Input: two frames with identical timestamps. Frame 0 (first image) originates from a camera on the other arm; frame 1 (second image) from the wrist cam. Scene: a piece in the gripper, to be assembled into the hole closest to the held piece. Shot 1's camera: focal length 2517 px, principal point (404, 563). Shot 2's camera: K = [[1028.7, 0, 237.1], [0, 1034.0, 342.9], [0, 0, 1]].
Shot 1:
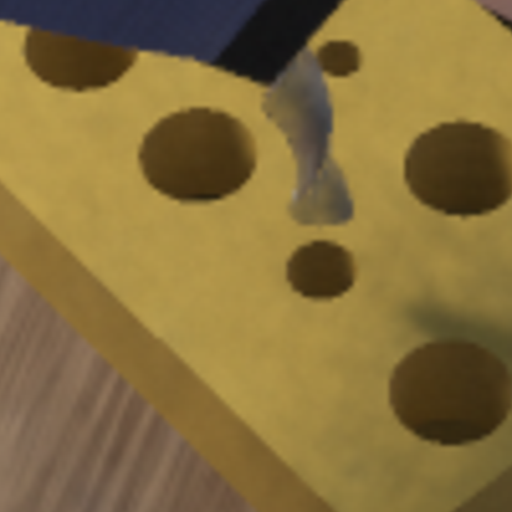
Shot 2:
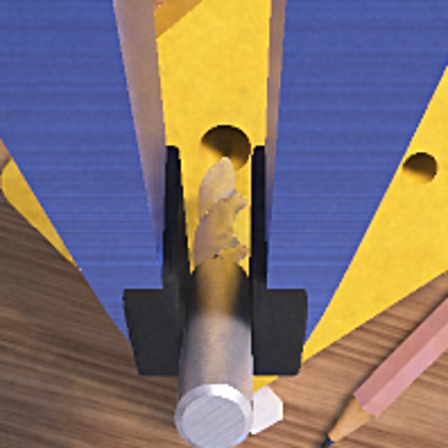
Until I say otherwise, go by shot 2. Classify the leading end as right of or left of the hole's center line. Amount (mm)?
left, 0.1 mm
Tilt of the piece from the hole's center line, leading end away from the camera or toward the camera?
away
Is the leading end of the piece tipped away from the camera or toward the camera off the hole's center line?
away
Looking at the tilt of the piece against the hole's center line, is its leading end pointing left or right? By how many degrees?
0 degrees
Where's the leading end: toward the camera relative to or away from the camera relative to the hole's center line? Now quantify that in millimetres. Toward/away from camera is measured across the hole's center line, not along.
away, 0.3 mm
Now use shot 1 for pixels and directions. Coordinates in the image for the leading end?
(322, 214)
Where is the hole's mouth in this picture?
(321, 270)
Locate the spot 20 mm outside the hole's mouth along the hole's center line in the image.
(319, 176)
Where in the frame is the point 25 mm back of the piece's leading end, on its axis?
(292, 86)
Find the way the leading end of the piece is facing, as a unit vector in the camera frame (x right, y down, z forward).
[0.11, 0.48, 0.87]
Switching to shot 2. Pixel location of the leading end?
(223, 180)
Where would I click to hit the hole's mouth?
(225, 149)
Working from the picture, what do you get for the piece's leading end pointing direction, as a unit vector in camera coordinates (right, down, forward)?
[0.00, -0.46, 0.89]
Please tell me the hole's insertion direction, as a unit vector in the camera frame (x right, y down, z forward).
[0.01, -0.57, 0.82]
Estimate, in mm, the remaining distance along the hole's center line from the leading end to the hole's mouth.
12.1 mm
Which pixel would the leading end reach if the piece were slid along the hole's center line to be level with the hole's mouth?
(224, 150)
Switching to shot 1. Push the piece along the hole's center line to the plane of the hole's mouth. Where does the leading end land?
(323, 270)
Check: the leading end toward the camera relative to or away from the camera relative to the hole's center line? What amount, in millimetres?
toward, 0.1 mm
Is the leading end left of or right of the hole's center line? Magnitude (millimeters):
right, 0.3 mm
